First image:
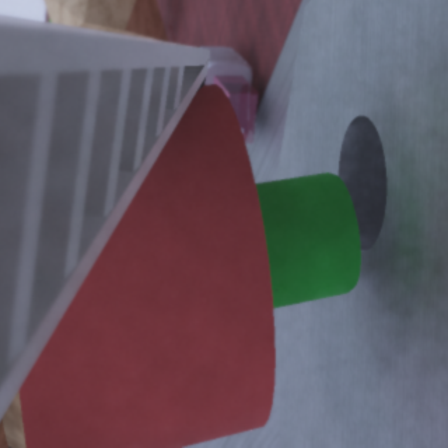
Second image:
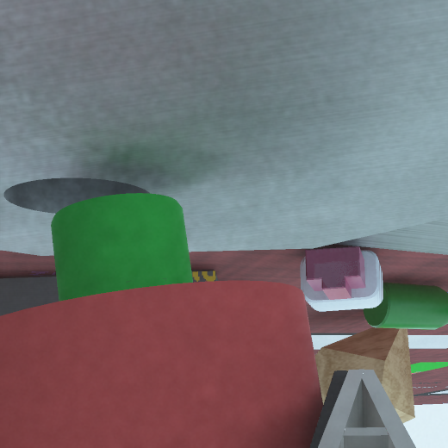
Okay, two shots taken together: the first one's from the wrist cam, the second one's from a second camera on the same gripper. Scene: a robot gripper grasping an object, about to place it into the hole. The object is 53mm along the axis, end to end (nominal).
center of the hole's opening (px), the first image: x=361, y=182
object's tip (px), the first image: x=341, y=231
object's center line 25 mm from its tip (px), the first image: x=125, y=270
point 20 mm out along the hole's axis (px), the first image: x=196, y=187
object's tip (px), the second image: x=117, y=212
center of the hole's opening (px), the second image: x=80, y=197
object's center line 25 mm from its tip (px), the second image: x=145, y=430
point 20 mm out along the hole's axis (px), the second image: x=75, y=368
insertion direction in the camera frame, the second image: [-0.07, -0.96, 0.25]
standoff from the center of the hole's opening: 2.7 mm
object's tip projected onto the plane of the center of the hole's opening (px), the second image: x=118, y=189
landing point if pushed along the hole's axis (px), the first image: x=363, y=230
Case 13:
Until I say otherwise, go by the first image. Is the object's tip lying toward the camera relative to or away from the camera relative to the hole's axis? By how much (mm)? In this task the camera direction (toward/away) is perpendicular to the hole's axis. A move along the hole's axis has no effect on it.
toward, 0.2 mm
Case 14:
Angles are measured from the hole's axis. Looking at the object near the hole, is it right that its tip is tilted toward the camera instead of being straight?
Yes
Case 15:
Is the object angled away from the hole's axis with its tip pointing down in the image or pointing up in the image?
up
